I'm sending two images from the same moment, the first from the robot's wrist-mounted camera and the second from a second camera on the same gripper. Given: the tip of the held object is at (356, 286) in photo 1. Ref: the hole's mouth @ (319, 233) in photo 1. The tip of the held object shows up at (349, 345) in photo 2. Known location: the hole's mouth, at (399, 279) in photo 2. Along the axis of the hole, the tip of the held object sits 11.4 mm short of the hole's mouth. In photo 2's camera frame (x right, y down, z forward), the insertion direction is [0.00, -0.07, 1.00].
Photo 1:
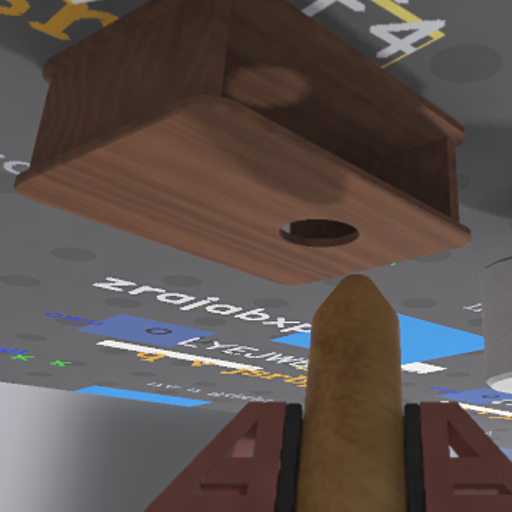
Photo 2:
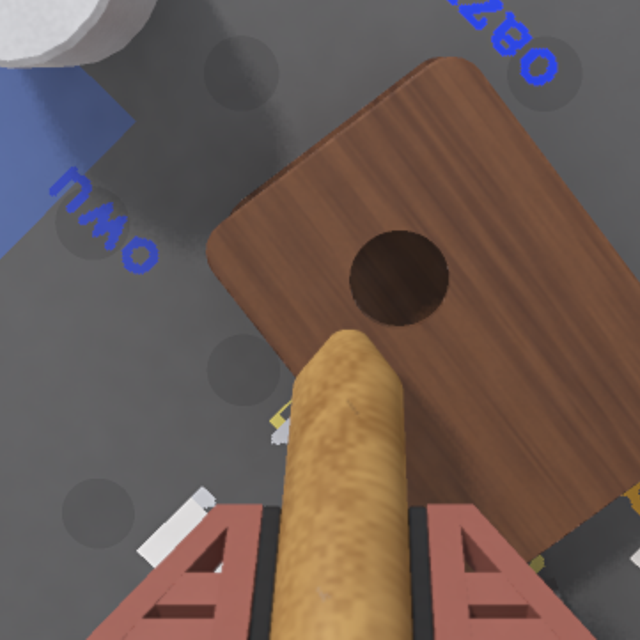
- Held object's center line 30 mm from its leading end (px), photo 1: (352, 452)
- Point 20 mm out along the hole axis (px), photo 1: (314, 347)
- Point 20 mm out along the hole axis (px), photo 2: (404, 317)
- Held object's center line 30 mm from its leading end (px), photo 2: (343, 548)
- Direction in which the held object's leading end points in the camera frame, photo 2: [0.00, -0.53, 0.85]
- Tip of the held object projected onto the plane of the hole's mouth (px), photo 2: (350, 321)
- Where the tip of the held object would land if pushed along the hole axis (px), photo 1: (357, 221)
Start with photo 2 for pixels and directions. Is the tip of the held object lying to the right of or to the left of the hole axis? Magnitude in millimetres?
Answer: Left, 7.1 mm
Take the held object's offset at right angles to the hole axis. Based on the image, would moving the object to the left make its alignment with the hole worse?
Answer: Yes
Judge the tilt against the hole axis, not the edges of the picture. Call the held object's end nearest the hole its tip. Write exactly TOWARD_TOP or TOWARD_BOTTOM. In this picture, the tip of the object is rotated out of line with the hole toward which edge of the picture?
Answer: TOWARD_TOP
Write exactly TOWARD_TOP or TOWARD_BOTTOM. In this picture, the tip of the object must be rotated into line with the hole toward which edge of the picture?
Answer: TOWARD_BOTTOM
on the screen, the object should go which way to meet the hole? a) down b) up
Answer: b
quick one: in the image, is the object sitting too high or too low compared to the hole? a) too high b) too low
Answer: b
